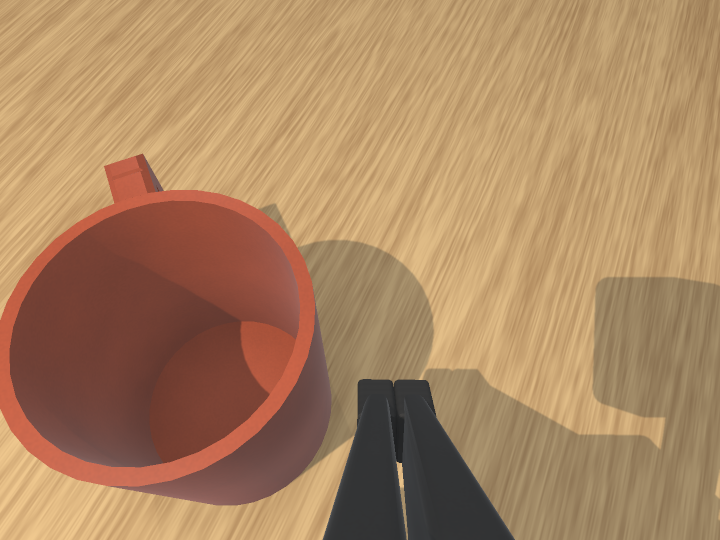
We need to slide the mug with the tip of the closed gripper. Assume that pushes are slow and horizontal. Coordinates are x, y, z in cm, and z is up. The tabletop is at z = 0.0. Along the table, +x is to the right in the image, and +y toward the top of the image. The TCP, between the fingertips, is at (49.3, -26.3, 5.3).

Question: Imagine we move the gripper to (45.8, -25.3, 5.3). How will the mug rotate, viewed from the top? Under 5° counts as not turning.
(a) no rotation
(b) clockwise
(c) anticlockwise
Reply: a

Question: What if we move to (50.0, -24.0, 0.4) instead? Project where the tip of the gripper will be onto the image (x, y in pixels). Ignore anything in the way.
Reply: (402, 371)

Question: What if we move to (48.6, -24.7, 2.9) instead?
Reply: (366, 371)

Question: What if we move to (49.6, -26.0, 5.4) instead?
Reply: (404, 390)
